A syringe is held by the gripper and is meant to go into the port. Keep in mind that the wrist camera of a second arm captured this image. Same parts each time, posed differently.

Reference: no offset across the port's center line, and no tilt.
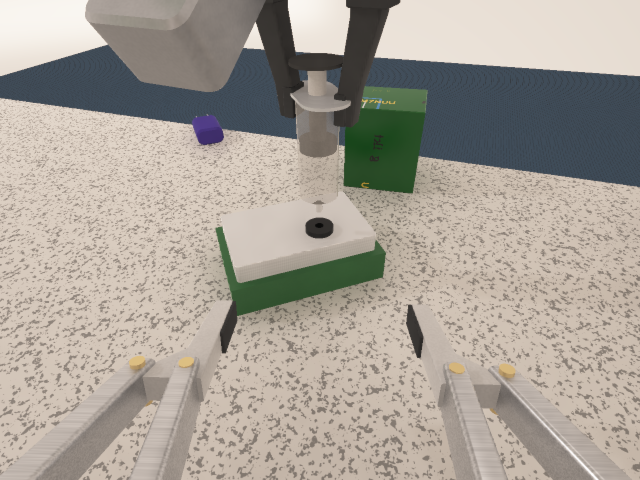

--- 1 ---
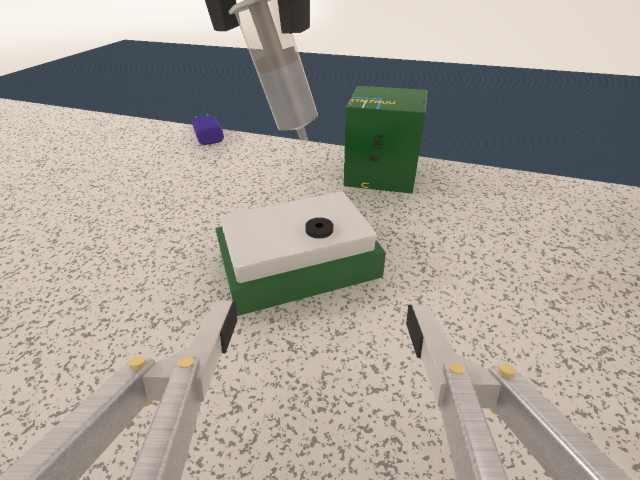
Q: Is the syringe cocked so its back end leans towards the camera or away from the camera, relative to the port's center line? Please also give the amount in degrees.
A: away, 8°
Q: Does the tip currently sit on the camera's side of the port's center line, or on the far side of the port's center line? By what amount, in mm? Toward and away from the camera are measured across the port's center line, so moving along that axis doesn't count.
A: far side, 3.1 mm
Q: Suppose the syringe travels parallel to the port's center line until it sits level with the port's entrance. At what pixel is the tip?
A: (308, 222)

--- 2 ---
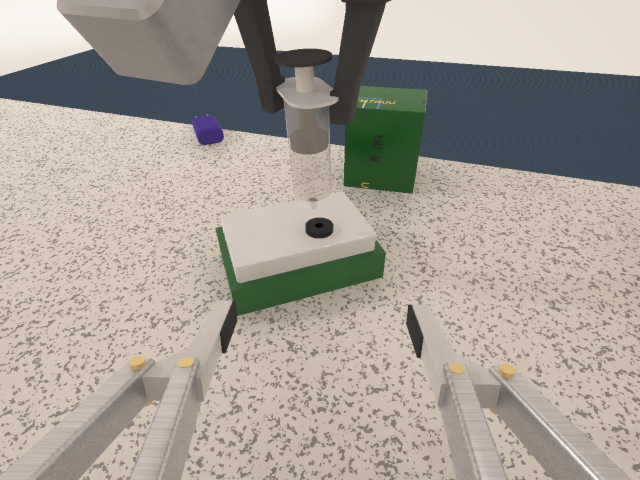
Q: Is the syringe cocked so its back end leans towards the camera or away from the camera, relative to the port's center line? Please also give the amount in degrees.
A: towards, 1°
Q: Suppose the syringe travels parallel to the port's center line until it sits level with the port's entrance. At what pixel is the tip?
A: (314, 225)
